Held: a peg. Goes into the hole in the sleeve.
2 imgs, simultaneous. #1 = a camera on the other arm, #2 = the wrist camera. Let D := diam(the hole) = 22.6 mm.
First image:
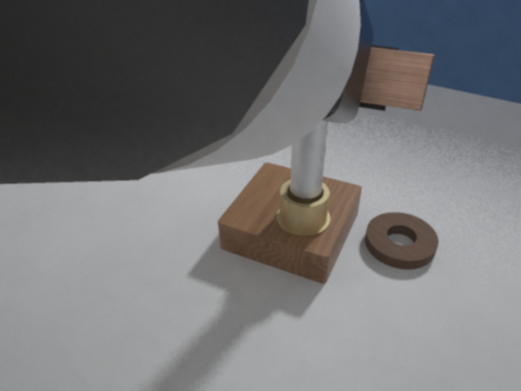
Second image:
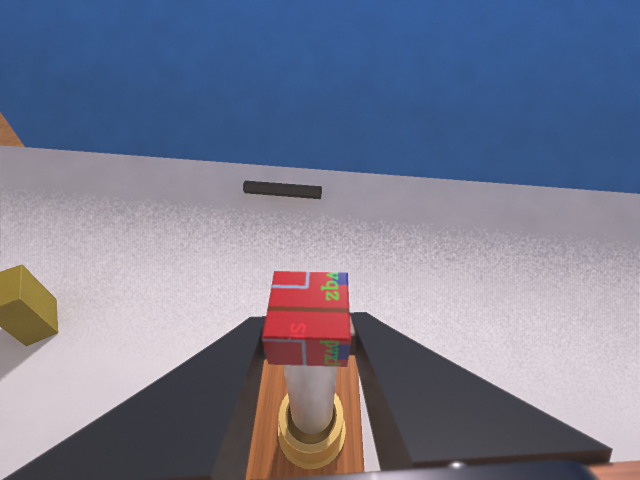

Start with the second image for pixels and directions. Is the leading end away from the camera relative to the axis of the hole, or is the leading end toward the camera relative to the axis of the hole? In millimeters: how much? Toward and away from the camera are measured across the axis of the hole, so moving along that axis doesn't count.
away, 1 mm
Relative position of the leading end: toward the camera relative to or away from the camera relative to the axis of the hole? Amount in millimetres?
away, 1 mm
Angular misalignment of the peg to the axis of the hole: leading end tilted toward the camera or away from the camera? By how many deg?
0 deg
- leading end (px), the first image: (306, 188)
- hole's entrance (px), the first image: (304, 191)
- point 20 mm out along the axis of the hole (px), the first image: (306, 164)
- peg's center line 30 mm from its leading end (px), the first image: (308, 147)
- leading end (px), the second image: (312, 410)
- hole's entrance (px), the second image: (311, 414)
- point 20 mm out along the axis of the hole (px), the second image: (310, 398)
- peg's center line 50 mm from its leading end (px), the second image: (310, 362)
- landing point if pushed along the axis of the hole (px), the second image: (312, 411)
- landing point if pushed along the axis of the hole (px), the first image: (305, 190)
